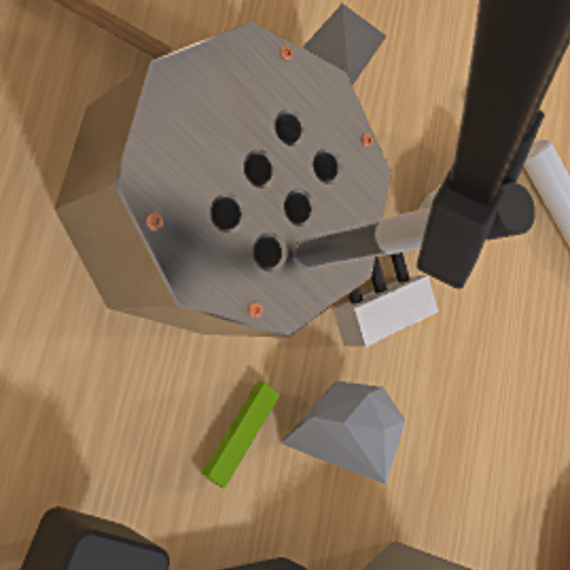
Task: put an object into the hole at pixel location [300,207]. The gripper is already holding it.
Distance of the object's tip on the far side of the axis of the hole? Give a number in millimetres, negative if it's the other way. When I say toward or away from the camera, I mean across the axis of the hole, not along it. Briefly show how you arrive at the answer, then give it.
Tip at (304, 254), hole at (300, 207)
Gap along the axis ≈ 3.9 mm
Pushed straight in, it lands at (297, 255)
Its miss has a component of 11.1 px to the near side
Scale that way ≈ 3.02 px/mm
Offset = 11.1 / 3.02 = 3.7 mm
Answer: -3.7
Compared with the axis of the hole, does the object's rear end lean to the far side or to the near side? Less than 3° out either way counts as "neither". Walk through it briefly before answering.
If it were straight, the object would be seen about 34° from end-on
It's seen about 32° from end-on
Its rear end leans 34 - 32 = 2° to the near side, so its tip points to the far side
Answer: neither
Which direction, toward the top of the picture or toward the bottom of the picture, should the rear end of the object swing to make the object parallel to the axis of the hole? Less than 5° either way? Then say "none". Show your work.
Tip at (304, 254)
50 mm back along its center line: (424, 228)
If it were straight, that would be at (431, 238)
The difference has a component of 11.5 px toward the top of the picture
At about 4.62 px/mm, that's 11.5 / 4.62 = 2.5 mm
Its rear end leans asin(2.5 / 50) = 3° that way, so its tip points toward the bottom of the picture
Answer: none
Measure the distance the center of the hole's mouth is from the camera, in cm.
21.3 cm
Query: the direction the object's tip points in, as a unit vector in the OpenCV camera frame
[-0.53, 0.16, 0.84]
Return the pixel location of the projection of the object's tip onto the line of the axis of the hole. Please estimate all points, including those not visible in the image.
(307, 205)
